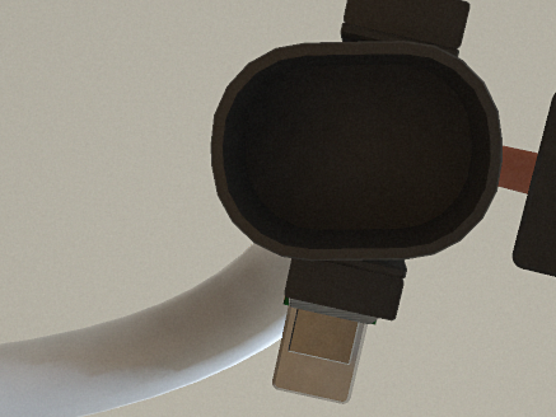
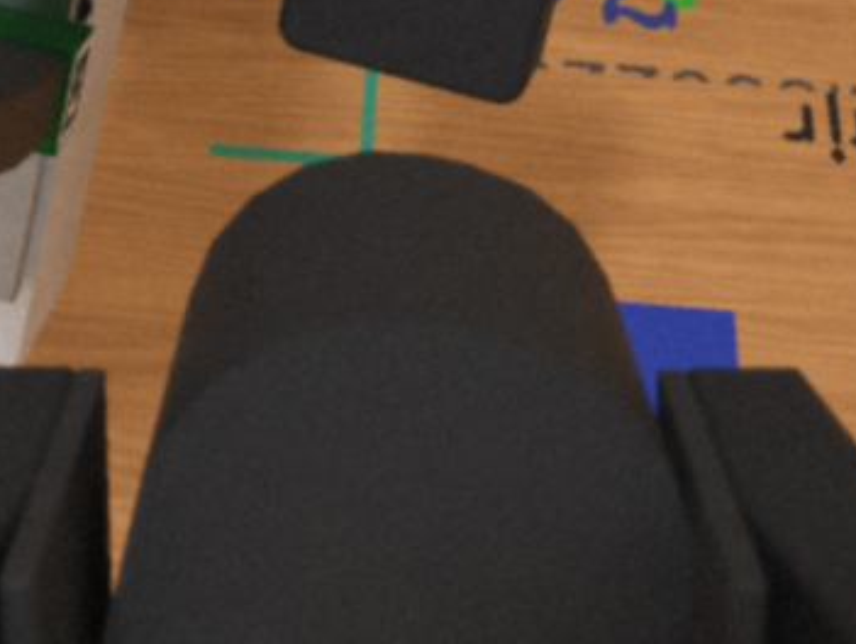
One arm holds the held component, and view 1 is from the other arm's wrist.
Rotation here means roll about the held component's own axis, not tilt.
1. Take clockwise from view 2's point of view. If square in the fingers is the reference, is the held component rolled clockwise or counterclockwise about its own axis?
clockwise
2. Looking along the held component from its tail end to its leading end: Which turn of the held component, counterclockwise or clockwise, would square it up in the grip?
counterclockwise
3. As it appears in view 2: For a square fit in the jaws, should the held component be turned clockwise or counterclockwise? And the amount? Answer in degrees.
14° counterclockwise
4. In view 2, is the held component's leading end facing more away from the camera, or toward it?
away
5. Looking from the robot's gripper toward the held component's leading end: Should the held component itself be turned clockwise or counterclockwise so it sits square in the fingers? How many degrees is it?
14° counterclockwise
